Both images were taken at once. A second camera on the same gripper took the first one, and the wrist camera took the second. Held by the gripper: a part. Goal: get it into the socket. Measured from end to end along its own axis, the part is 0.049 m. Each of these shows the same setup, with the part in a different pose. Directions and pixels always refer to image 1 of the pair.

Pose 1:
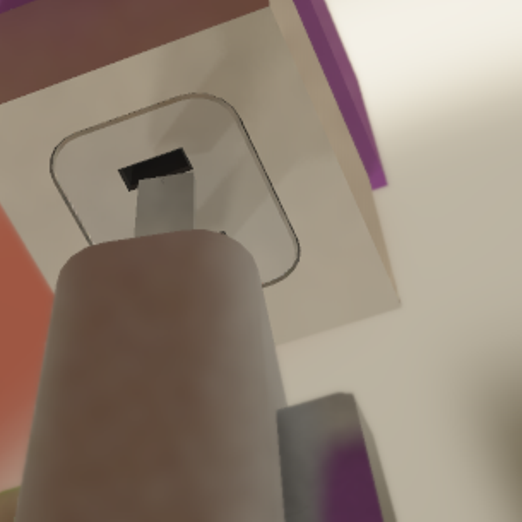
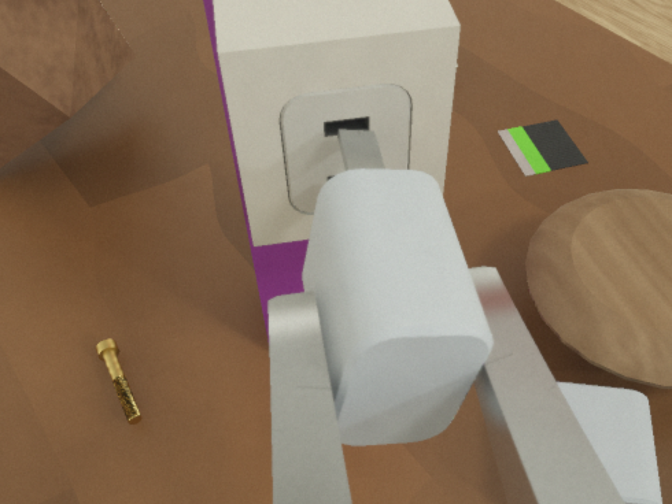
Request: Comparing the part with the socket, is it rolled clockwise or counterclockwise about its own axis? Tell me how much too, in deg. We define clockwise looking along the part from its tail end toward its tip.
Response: clockwise, 12°

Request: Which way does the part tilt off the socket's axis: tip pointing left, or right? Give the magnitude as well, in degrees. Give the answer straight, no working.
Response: 0°

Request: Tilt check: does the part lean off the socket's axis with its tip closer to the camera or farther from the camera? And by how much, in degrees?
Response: 0°

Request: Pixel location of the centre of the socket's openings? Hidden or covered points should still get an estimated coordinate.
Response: [177, 211]

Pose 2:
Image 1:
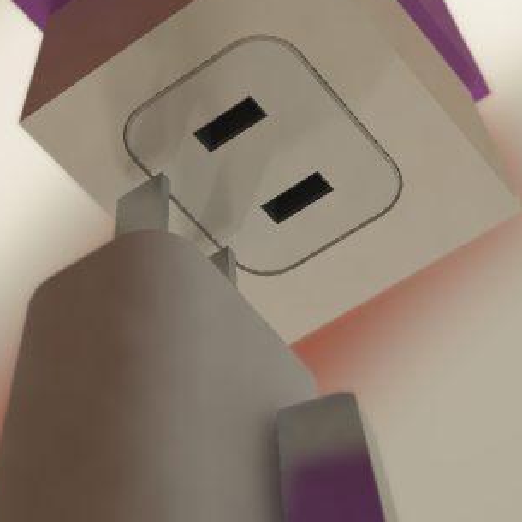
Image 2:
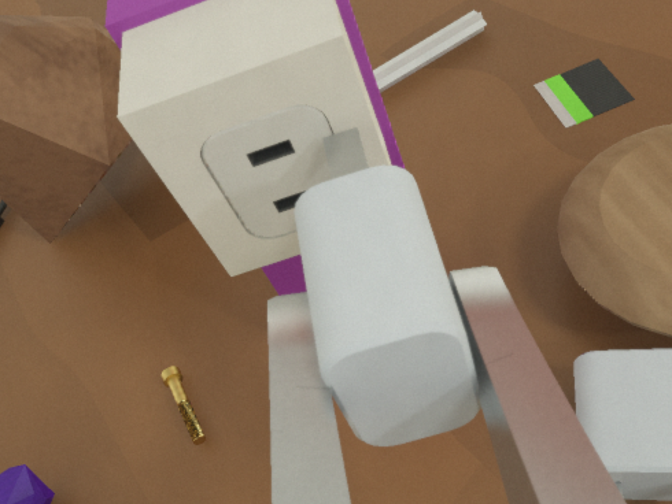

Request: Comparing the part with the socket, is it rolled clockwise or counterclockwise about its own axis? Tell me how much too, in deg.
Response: clockwise, 2°

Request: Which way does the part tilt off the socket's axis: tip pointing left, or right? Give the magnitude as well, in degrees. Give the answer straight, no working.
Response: 0°

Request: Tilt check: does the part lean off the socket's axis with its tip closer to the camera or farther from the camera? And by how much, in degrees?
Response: 0°

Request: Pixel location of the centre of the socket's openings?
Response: [264, 161]
